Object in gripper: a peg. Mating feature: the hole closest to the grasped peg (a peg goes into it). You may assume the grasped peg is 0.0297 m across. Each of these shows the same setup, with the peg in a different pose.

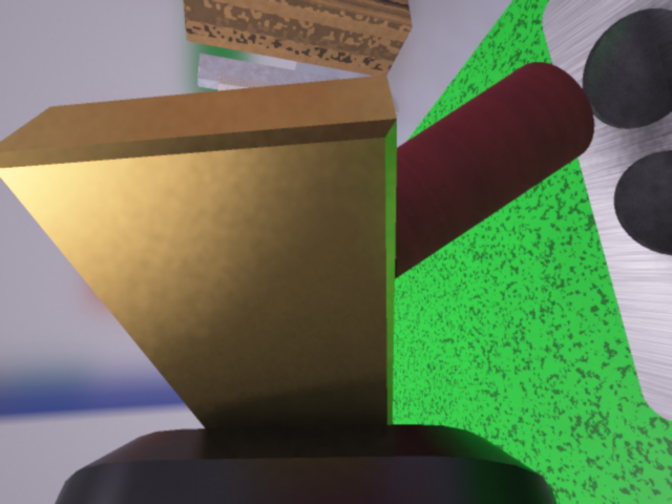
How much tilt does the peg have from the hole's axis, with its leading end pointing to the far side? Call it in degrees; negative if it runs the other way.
-9
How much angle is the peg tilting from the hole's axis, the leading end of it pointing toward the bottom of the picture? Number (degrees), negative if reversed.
-19
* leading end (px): (546,114)
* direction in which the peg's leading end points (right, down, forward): [0.83, -0.55, 0.04]

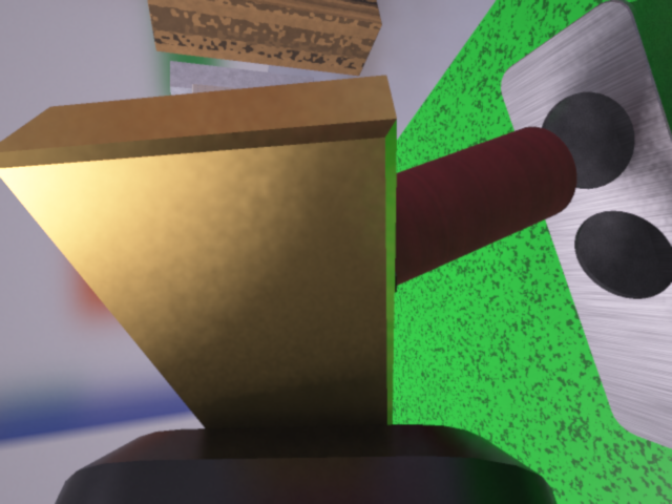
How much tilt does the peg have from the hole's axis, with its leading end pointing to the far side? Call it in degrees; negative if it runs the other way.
-3
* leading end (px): (533,173)
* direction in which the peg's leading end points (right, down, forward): [0.90, -0.36, 0.26]

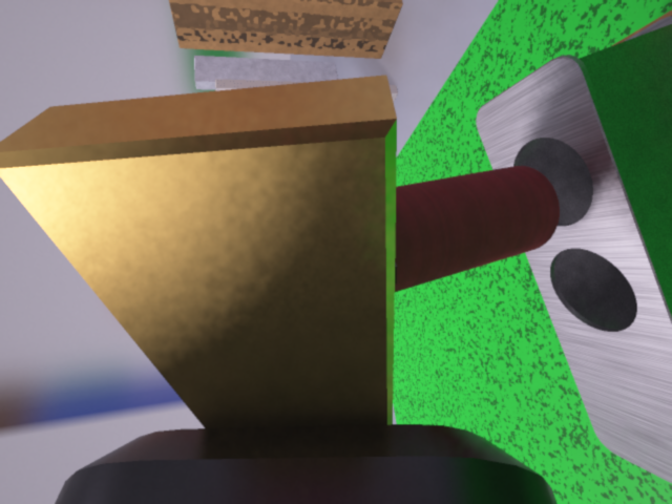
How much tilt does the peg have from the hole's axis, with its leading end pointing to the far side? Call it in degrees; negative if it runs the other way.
11
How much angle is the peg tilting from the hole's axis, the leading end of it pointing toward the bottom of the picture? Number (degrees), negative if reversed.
9
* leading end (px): (518,209)
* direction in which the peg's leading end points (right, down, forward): [0.89, -0.21, 0.39]

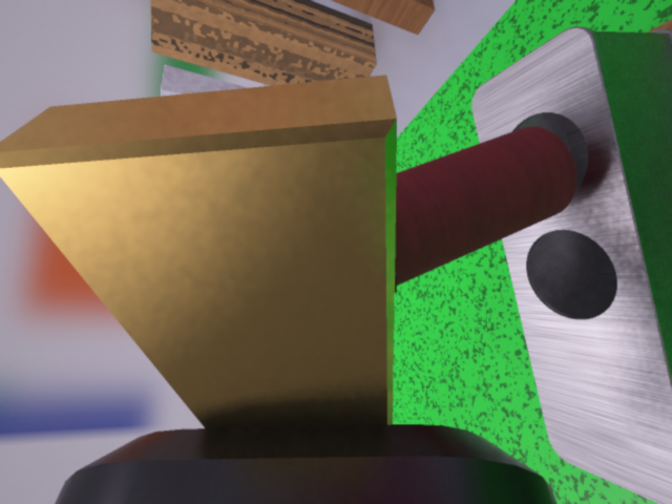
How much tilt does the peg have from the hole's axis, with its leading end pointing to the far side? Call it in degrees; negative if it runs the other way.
-7
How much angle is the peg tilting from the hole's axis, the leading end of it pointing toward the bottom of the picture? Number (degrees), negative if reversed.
-9
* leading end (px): (533,173)
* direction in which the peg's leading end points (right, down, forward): [0.90, -0.36, 0.26]

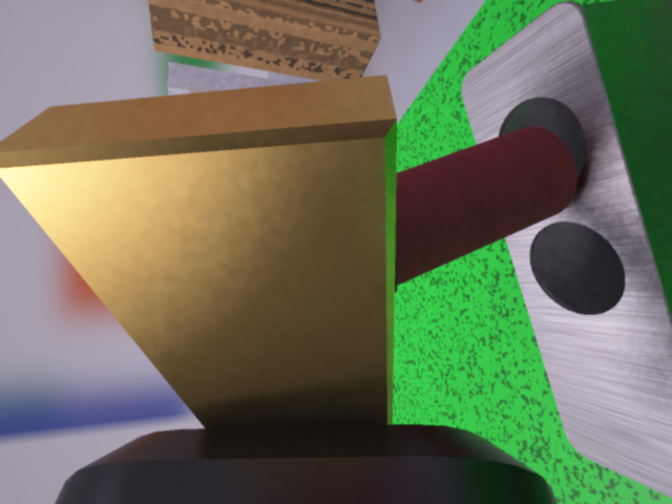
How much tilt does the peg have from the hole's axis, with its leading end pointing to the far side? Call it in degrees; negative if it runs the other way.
-5
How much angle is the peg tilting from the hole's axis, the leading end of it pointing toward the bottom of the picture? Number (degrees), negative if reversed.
-3
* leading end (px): (533,173)
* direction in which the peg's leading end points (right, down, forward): [0.90, -0.36, 0.26]

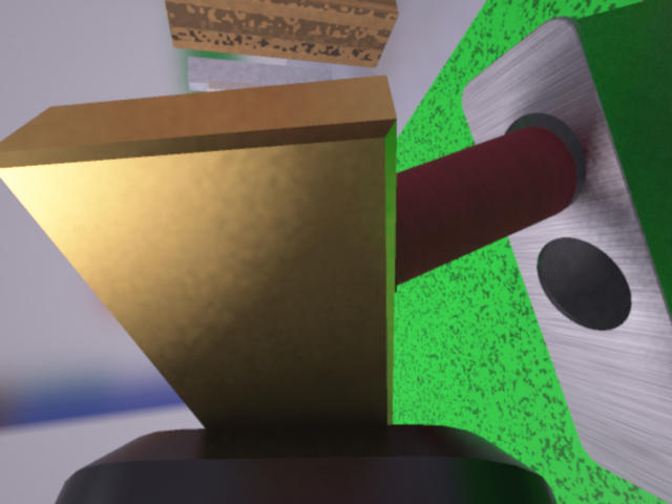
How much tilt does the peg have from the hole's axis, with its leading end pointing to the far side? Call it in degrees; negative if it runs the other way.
0
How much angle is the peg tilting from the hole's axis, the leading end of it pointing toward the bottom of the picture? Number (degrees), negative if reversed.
0
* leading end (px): (533,173)
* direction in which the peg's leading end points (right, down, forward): [0.90, -0.36, 0.26]
